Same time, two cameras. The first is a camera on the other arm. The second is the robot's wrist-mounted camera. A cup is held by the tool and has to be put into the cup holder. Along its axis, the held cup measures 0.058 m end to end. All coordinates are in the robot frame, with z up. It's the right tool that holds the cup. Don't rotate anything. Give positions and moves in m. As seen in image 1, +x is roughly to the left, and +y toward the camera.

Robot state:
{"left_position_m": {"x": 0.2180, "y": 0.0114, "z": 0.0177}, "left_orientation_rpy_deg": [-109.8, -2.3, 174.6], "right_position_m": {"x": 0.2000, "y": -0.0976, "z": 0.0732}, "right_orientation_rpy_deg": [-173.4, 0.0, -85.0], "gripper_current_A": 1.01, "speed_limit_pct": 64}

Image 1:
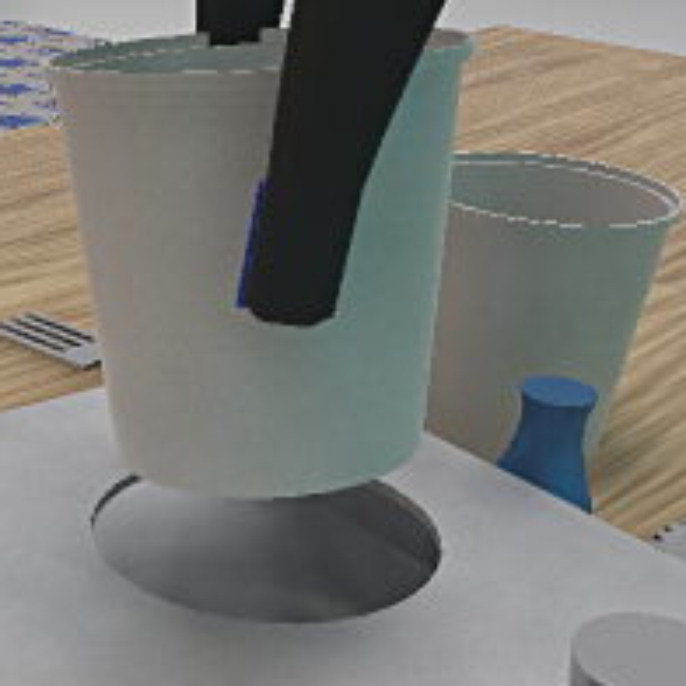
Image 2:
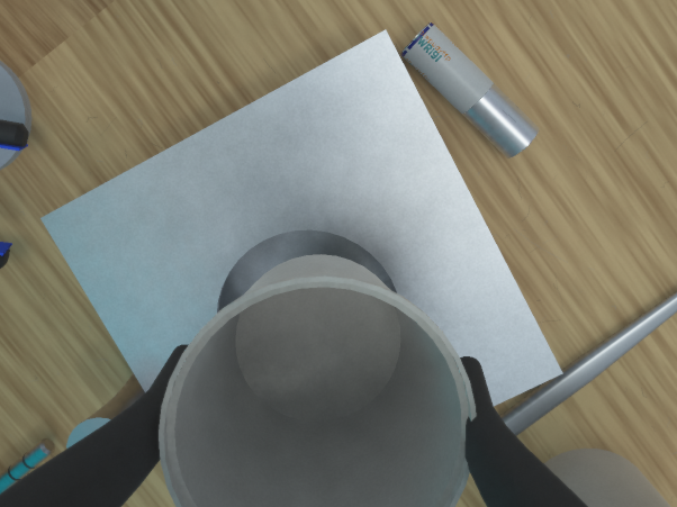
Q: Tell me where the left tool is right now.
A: {"x": 0.2180, "y": 0.0114, "z": 0.0177}

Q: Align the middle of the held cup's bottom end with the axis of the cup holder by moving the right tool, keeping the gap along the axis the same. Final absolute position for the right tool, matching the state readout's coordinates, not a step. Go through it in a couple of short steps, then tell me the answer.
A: Now at {"x": 0.2000, "y": -0.0976, "z": 0.0732}
Move by {"x": -0.0005, "y": 0.0045, "z": 0.0000}
x: 0.2000 - 0.0005 = 0.1995
y: -0.0976 + 0.0045 = -0.0931
z: 0.0732 + 0.0000 = 0.0732
So: {"x": 0.1995, "y": -0.0931, "z": 0.0732}
